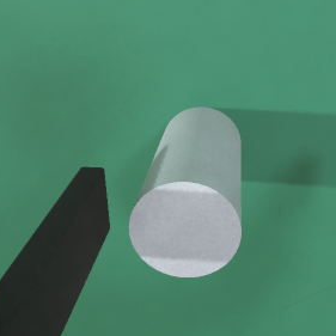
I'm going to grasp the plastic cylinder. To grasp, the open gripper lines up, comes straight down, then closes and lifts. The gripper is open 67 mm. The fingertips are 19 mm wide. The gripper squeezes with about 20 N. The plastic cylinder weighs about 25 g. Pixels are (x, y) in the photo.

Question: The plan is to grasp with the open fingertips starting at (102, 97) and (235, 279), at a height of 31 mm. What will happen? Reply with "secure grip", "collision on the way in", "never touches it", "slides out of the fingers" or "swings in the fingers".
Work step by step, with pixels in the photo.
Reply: Way in: clear.
The fingers overlap it by 18 mm from their tips.
Width at the pads: 26 mm
Once gripped, the pads press on it head-on.
Weight: about 25 g
Center of mass: (195, 179), 6 mm horizontally from the middle of where it's gripped
The pads can hold that.
Answer: secure grip
